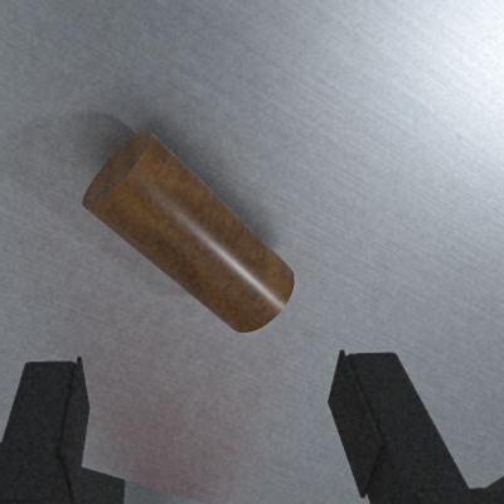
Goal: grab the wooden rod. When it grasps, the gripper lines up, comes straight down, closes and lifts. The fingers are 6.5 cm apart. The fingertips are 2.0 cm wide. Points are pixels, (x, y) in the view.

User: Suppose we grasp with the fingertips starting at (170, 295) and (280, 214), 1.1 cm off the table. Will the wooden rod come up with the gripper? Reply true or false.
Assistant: true
